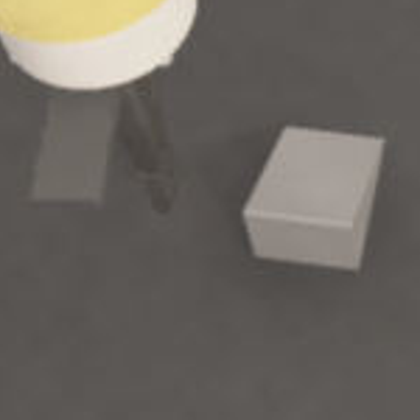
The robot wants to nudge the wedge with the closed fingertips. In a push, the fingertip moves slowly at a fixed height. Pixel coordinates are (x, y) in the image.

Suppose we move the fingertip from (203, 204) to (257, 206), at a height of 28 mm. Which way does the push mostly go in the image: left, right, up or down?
right

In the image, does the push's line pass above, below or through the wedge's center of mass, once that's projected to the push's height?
Below it

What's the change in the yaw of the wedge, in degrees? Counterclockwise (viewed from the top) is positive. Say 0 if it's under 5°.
8
